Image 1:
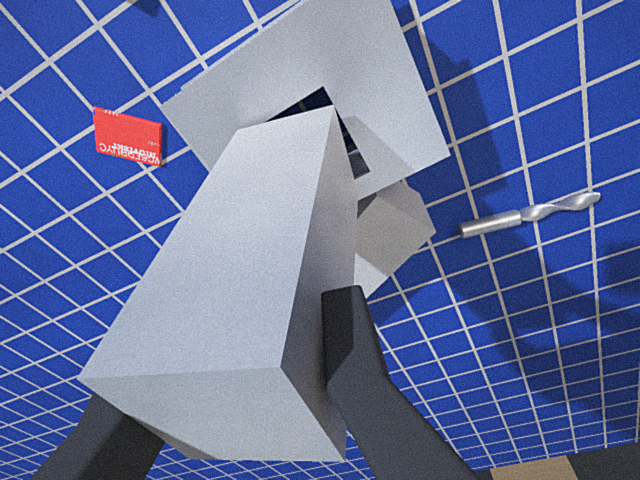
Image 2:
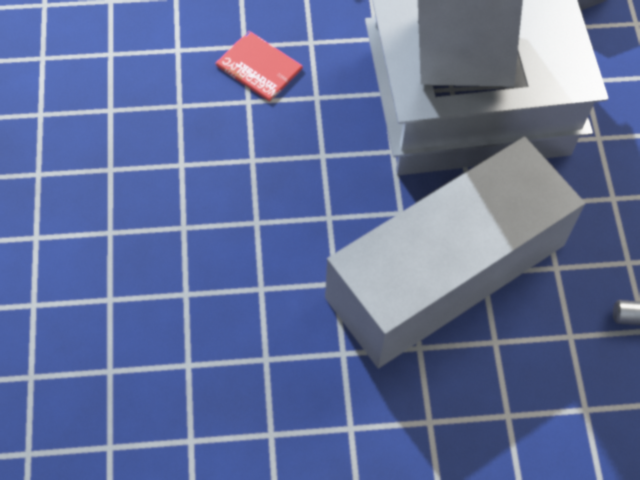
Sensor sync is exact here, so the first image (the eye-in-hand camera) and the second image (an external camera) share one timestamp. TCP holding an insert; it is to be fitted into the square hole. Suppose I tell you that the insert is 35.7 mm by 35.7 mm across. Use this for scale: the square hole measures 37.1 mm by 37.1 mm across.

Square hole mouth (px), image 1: (305,156)
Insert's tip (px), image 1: (300,163)
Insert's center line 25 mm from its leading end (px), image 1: (289,201)
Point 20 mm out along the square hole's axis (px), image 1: (303,181)
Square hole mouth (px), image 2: (472,53)
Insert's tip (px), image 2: (468,47)
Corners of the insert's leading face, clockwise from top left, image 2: (425,9), (516,10), (514,86), (420,84)
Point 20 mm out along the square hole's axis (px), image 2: (480,21)
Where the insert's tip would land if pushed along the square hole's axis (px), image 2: (467,53)
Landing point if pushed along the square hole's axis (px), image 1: (301,158)

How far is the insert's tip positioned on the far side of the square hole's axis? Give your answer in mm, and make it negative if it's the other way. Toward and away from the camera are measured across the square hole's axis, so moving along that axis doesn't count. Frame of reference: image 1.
+1

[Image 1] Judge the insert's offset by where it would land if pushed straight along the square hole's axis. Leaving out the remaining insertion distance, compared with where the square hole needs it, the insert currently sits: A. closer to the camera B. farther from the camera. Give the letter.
B

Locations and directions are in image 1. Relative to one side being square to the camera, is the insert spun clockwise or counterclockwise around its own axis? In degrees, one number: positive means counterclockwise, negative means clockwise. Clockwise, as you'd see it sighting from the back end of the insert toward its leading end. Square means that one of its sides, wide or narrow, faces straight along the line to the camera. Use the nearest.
+33

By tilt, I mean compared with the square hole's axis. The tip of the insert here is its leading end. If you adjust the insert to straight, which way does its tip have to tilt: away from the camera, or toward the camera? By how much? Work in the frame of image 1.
Away from the camera, 4 degrees

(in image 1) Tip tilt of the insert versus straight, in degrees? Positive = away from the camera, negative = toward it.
-4°

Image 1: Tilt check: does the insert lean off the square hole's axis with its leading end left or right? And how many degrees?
6° right

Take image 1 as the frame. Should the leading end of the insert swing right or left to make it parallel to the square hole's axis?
Left

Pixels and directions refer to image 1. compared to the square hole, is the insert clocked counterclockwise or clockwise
clockwise

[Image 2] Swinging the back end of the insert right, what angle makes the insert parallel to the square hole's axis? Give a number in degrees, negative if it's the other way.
+7

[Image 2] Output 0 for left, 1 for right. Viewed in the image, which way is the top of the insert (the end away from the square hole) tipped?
0
